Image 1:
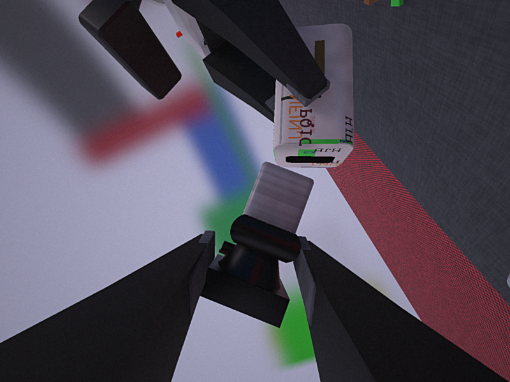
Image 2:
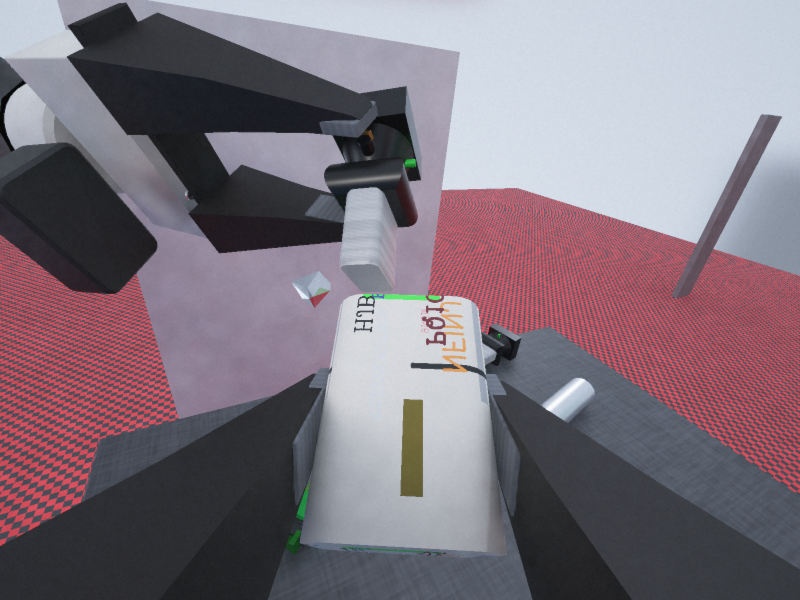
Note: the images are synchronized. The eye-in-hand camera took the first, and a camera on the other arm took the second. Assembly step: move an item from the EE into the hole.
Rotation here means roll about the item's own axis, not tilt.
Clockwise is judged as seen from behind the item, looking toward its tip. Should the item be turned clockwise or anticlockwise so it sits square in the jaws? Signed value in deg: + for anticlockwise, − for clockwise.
+2
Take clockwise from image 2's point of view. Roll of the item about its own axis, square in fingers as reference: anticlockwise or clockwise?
anticlockwise
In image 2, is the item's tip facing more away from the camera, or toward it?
toward
